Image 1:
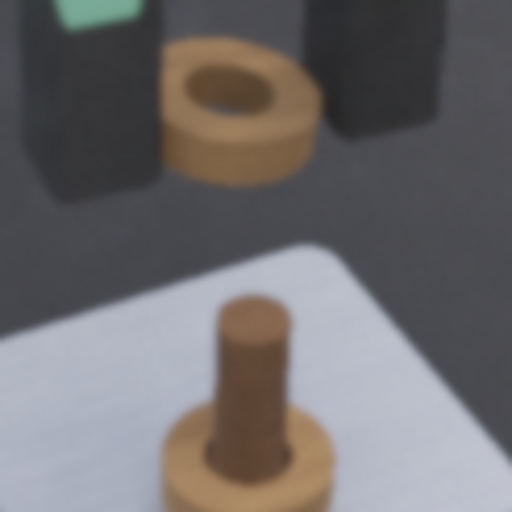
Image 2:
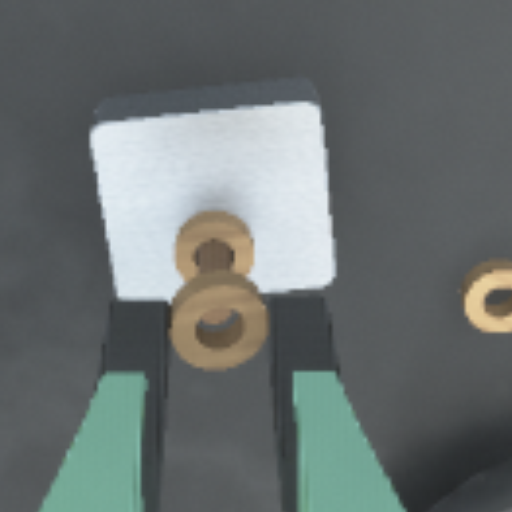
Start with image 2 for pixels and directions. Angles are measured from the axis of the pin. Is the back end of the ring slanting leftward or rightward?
It slants rightward.

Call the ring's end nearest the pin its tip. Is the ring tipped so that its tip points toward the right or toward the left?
Its tip points toward the left.

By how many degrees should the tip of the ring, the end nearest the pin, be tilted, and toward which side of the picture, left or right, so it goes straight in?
7° to the right

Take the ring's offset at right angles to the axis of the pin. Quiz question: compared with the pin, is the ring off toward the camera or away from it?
Toward it
